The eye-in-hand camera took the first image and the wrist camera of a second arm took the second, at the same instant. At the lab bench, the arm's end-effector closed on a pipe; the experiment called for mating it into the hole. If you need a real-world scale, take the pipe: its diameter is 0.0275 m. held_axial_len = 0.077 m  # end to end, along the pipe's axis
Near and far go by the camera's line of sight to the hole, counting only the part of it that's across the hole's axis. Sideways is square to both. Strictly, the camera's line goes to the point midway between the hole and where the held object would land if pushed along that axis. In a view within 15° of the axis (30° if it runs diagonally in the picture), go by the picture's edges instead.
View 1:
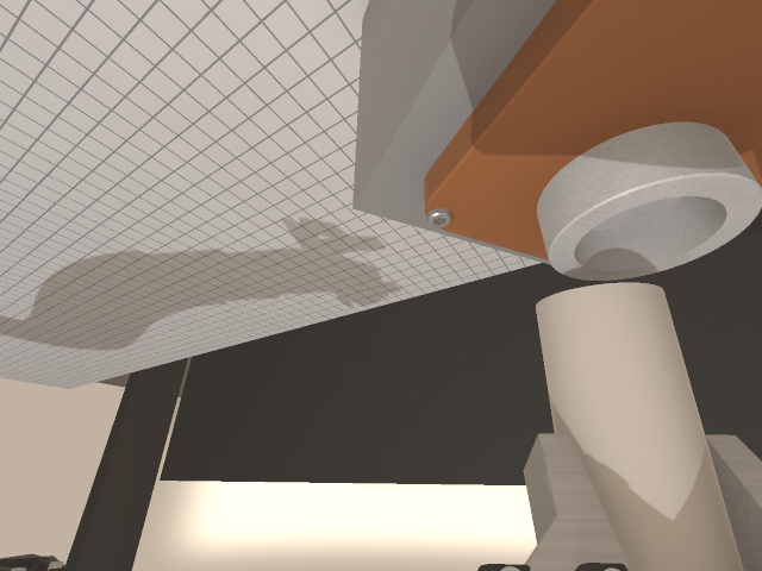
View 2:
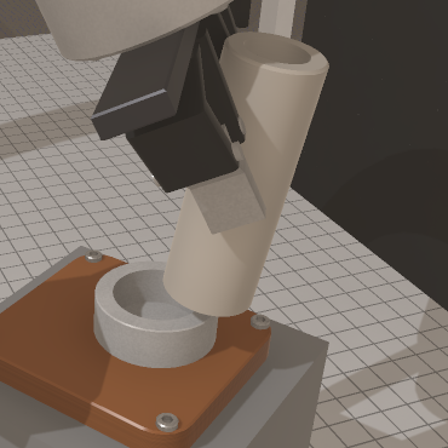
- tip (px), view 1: (595, 301)
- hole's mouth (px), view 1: (644, 239)
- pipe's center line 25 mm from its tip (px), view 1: (617, 407)
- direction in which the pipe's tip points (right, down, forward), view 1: [0.01, -0.93, 0.36]
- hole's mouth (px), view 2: (157, 293)
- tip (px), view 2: (207, 288)
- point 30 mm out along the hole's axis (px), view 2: (163, 210)
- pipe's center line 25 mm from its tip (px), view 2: (227, 218)
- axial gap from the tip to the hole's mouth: 8.0 mm
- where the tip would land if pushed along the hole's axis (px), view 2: (205, 309)
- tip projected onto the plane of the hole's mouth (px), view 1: (586, 273)

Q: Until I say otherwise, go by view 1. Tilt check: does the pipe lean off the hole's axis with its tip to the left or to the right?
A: right

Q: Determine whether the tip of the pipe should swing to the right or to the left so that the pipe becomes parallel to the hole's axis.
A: left

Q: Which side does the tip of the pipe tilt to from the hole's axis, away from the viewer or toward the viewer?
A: toward

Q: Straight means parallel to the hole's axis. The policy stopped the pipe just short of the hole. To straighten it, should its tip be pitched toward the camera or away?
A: Its tip should be pitched away from the camera.

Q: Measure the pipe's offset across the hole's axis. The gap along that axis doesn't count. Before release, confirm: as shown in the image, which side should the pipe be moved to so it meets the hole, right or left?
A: Right

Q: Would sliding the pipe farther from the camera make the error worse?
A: Yes
